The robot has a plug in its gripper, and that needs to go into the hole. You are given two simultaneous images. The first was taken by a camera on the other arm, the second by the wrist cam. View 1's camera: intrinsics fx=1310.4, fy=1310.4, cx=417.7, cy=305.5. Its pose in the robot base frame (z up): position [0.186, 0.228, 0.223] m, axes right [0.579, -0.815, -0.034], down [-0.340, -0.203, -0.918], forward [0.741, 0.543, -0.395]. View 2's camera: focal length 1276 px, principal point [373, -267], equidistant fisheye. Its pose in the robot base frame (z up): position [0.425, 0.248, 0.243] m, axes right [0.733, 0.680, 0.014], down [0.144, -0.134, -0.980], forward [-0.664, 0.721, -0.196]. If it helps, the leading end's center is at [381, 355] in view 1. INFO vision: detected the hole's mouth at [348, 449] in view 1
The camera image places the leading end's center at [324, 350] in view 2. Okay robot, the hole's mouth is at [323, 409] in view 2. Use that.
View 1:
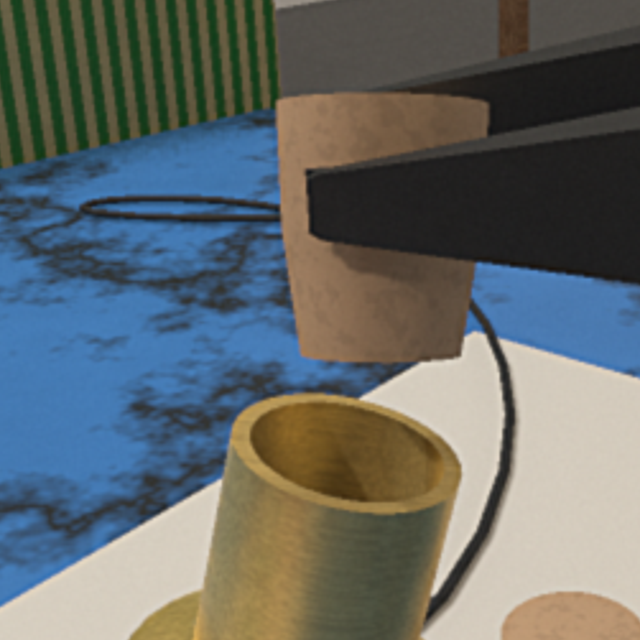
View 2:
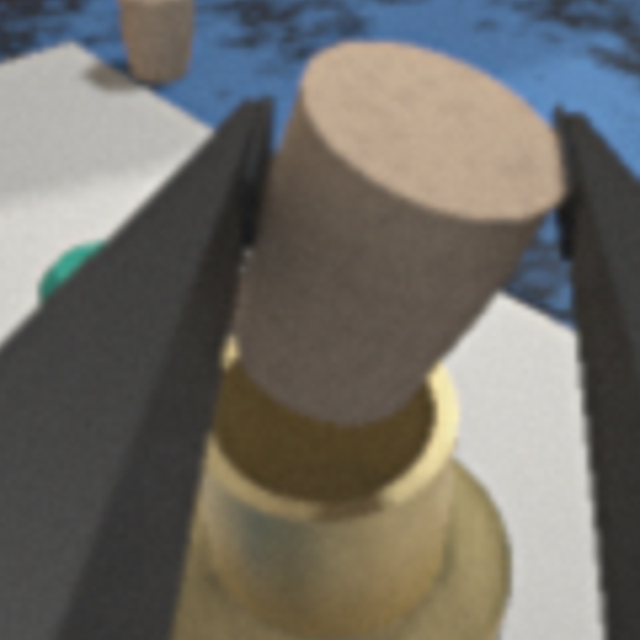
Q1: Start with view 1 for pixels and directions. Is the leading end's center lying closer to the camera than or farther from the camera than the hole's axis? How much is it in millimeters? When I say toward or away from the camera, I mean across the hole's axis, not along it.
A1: 0.9 mm farther
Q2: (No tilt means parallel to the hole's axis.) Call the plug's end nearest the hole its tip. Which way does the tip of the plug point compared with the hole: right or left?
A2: Right
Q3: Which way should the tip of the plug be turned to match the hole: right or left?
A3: Left
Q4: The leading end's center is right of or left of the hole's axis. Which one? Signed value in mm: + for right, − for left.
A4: 1.8
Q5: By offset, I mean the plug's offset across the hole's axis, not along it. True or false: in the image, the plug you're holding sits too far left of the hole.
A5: False
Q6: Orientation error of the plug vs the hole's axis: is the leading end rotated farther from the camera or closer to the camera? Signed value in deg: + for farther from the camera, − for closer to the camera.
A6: -18
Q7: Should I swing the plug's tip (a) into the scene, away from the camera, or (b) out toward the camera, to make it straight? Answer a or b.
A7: a
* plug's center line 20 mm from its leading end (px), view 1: [381, 226]
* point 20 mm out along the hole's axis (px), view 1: [373, 336]
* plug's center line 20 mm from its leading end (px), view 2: [379, 242]
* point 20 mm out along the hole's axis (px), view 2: [320, 324]
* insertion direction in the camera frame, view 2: [-0.01, 0.90, 0.43]
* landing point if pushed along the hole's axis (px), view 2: [326, 420]
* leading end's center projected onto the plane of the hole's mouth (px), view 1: [359, 449]
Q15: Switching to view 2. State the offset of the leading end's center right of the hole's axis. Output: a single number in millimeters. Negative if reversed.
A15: 0.4
